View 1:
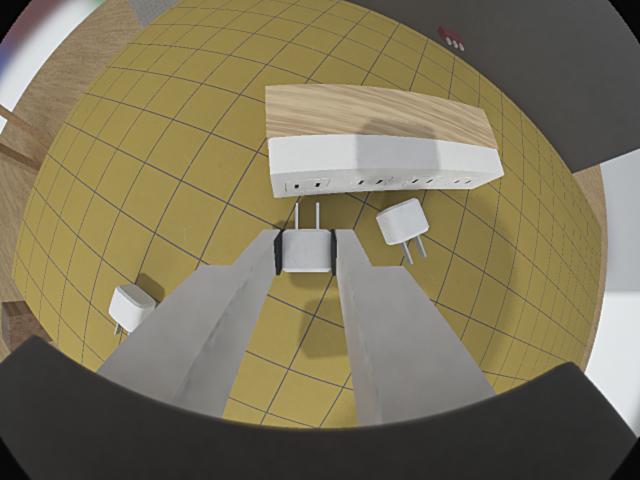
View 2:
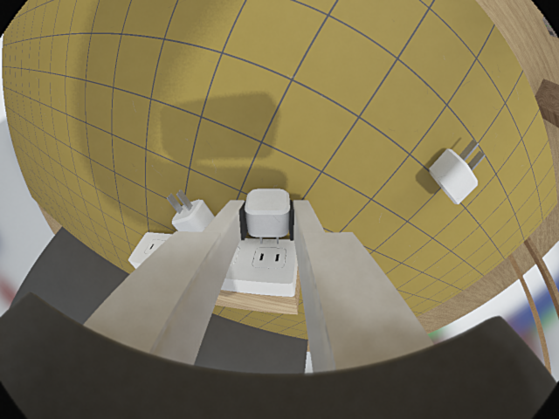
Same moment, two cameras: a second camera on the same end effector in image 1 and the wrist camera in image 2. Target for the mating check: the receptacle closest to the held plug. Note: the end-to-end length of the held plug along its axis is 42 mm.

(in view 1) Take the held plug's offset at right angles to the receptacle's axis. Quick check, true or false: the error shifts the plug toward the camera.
False
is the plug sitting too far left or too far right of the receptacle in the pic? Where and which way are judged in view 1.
too far left
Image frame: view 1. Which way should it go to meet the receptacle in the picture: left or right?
Right
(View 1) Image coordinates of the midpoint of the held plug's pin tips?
(307, 203)
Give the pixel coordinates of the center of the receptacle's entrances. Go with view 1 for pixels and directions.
(307, 185)
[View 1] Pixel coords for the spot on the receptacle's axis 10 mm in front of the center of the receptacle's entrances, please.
(309, 201)
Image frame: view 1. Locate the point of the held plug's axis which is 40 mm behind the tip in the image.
(307, 268)
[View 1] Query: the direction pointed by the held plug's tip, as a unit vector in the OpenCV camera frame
[0.00, -0.99, 0.11]
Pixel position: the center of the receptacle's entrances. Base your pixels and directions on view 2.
(269, 257)
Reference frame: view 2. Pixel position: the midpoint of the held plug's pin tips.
(269, 241)
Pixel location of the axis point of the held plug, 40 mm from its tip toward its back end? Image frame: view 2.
(267, 201)
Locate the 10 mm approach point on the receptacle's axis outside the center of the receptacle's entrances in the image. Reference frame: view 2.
(267, 249)
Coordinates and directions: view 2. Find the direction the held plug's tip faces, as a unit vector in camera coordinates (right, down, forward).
[0.00, 0.76, 0.65]
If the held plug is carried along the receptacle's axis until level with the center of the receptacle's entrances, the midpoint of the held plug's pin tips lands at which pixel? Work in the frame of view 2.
(271, 248)
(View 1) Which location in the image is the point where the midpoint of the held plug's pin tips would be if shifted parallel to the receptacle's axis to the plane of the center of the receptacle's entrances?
(306, 190)
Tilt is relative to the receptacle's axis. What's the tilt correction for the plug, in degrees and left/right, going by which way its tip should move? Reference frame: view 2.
6° right
